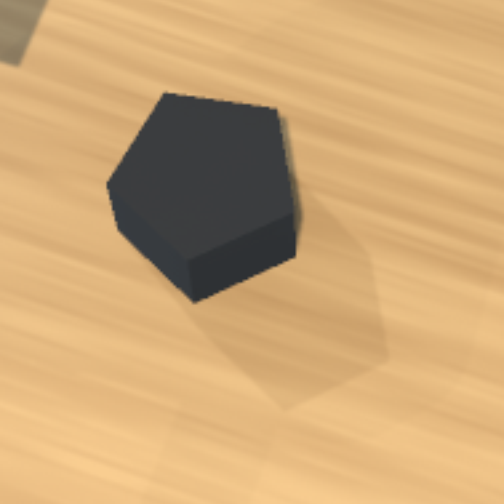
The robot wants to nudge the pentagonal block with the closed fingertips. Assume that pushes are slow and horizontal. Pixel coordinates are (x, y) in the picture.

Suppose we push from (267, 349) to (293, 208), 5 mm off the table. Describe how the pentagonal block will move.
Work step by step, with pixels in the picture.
In the picture, it goes mostly up.
The center of mass is at (209, 194). Projected to the push's height, it's at (210, 207).
The push's line passes right of the center of mass.
Pushing up, right of the center of mass, turns it counterclockwise.
Answer: It slides, and turns counterclockwise by about 30° (seen from above).
